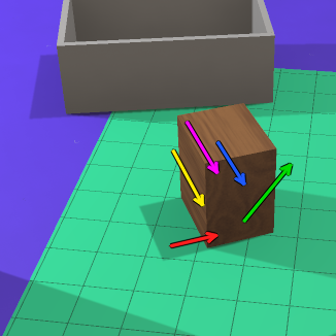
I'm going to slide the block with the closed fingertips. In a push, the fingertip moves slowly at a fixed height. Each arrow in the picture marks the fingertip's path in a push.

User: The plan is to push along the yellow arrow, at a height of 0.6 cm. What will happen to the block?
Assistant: It slides, and turns counterclockwise by about 40° (seen from above).
